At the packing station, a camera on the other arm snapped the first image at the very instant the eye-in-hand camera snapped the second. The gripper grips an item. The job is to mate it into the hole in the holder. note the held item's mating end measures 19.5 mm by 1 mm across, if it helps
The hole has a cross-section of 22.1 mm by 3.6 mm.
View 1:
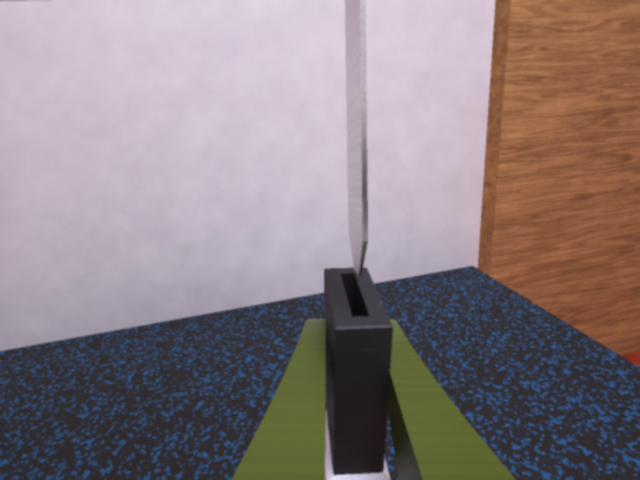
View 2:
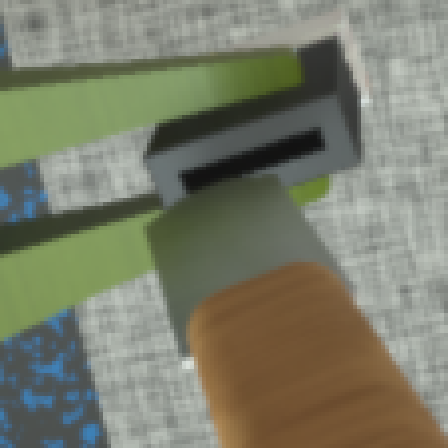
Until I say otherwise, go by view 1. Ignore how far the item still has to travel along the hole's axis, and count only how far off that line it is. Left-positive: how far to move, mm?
0.8 mm
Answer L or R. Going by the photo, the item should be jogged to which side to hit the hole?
L
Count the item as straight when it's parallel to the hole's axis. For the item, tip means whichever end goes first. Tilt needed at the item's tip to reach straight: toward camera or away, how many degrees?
Away, 12°
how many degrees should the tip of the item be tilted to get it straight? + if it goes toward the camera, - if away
-12°
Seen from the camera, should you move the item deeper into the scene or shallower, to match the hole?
Deeper
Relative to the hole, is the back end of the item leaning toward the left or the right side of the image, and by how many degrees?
Toward the left side, 2 degrees
